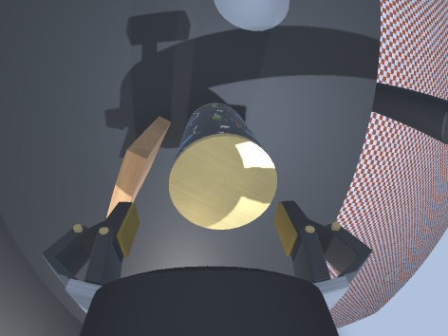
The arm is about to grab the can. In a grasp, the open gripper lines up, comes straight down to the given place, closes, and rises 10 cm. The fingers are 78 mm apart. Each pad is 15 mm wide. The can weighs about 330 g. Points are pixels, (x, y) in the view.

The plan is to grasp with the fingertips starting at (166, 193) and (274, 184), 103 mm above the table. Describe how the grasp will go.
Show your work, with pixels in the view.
Way in: clear.
The fingers overlap it by 19 mm from their tips.
Width at the pads: 64 mm
Once gripped, the pads press on it about 10° from head-on.
Weight: about 330 g
Center of mass: (218, 151), 11 mm horizontally from the middle of where it's gripped
The pads can hold that.
Answer: It's held firmly, and lifts cleanly.
